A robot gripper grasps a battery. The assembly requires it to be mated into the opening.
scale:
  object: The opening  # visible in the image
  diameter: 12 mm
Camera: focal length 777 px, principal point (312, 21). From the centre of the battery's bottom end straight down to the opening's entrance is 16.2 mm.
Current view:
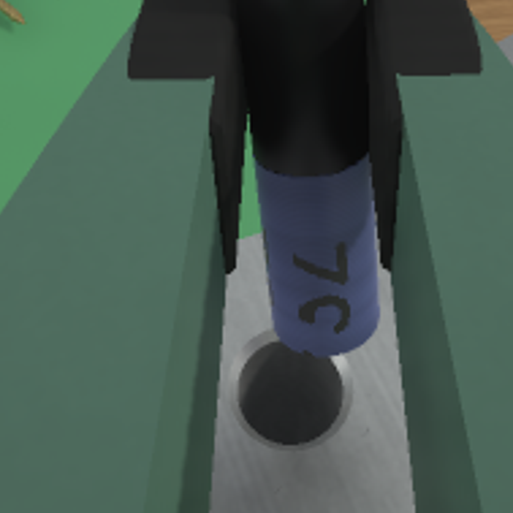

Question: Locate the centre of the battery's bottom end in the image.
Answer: (326, 318)

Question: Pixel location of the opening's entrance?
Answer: (290, 384)

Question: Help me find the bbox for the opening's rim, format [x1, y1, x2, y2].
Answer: [237, 334, 343, 440]

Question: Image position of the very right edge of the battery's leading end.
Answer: (377, 319)

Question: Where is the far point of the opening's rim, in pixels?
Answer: (298, 335)

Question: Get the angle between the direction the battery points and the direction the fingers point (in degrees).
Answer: 103

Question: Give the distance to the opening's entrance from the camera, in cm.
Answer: 9.6 cm

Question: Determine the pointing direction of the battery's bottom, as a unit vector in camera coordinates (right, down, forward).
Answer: [0.07, 0.92, 0.38]

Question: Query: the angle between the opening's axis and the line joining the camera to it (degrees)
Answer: 26

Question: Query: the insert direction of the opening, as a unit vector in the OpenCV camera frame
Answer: [-0.08, 0.78, 0.62]

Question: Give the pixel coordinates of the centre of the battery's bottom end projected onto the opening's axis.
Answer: (300, 304)

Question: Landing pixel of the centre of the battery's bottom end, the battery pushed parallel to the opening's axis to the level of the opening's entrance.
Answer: (313, 397)

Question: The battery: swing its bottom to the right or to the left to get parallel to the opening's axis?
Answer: Left

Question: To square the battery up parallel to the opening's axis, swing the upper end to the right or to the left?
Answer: Right

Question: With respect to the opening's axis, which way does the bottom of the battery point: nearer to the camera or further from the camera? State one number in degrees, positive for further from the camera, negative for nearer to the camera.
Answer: -15

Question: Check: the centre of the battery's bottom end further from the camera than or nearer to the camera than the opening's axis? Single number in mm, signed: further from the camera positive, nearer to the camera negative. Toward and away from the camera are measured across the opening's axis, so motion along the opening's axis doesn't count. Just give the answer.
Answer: -1

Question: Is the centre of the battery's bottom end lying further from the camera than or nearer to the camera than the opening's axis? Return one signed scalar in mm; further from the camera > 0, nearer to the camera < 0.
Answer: -1
